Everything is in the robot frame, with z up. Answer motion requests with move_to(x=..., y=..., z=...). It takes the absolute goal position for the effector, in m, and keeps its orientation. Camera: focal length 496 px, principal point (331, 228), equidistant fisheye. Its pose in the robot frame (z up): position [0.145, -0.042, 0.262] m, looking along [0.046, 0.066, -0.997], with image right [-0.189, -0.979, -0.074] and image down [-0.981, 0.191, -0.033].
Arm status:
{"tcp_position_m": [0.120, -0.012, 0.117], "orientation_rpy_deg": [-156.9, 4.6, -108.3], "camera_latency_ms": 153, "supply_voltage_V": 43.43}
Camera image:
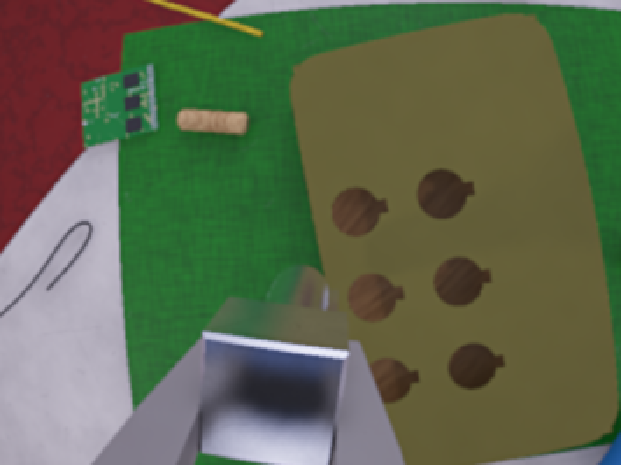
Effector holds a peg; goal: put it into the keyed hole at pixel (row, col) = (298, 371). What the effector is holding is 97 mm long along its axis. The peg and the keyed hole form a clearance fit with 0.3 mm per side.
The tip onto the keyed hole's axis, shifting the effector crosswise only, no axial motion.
move_to(x=0.109, y=-0.035, z=0.120)
